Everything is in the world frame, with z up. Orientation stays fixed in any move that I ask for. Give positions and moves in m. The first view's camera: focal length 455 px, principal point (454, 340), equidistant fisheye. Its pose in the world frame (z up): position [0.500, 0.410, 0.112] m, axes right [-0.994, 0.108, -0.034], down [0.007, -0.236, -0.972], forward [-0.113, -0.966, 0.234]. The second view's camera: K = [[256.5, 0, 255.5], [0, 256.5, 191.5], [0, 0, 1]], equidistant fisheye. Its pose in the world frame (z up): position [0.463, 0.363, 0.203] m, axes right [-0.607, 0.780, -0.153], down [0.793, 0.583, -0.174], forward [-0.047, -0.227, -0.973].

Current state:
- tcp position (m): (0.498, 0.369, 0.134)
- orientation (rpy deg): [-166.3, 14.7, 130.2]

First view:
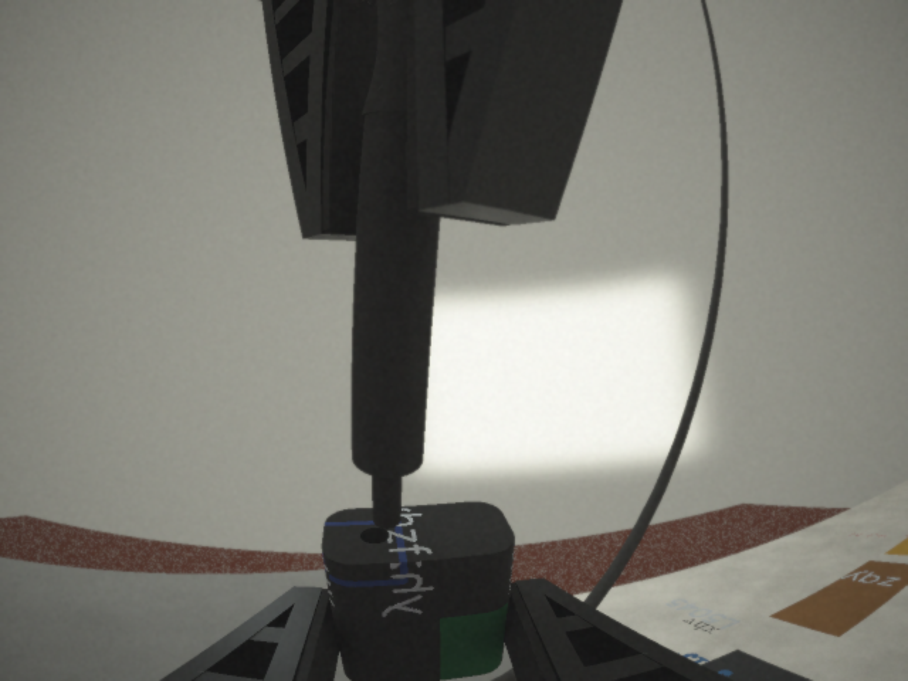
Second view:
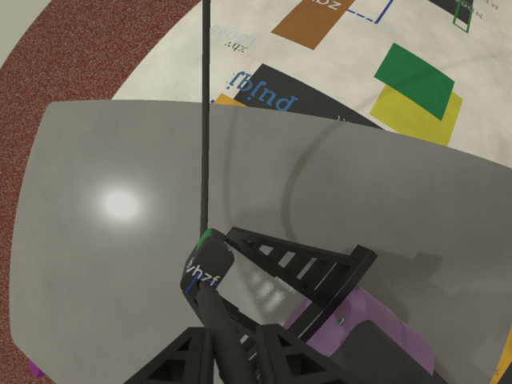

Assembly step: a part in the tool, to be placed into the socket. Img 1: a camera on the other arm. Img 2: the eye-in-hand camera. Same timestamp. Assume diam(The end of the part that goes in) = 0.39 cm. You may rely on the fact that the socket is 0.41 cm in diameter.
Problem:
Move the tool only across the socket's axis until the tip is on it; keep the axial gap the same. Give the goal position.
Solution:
(0.500, 0.369, 0.134)
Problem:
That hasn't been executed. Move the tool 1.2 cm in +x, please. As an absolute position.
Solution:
(0.510, 0.369, 0.134)
